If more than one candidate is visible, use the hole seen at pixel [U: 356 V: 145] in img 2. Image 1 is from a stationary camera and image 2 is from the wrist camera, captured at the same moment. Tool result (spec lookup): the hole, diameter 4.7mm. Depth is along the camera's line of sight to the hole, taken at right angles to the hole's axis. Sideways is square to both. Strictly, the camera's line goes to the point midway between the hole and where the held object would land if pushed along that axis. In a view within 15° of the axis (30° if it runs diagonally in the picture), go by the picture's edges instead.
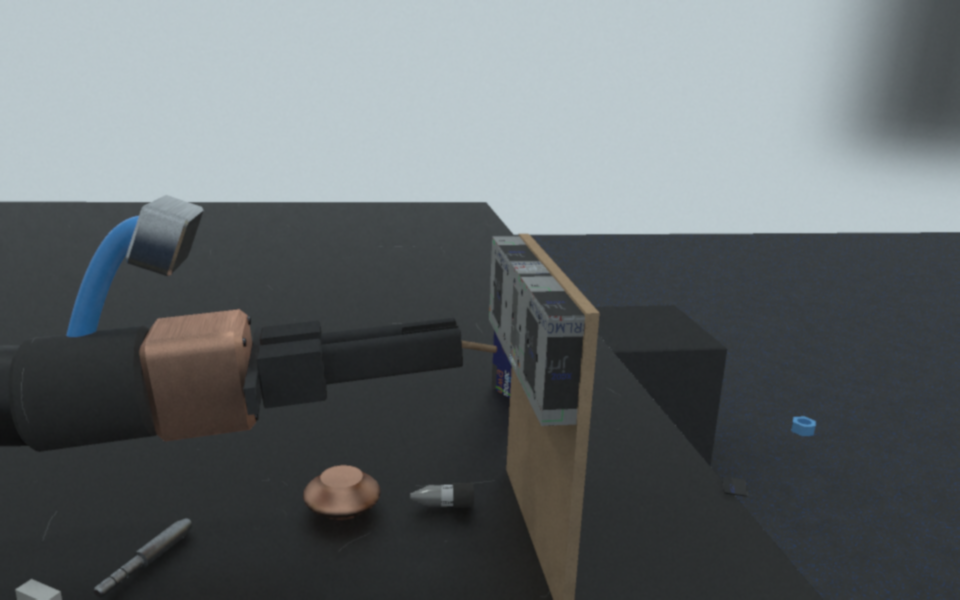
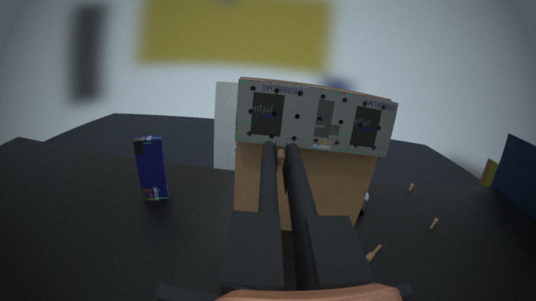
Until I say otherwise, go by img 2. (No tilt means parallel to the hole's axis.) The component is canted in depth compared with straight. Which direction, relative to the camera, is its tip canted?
Away from the camera
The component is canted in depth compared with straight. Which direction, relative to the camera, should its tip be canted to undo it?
Toward the camera
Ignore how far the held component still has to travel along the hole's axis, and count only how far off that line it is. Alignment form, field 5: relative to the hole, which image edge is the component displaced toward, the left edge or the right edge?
Left edge
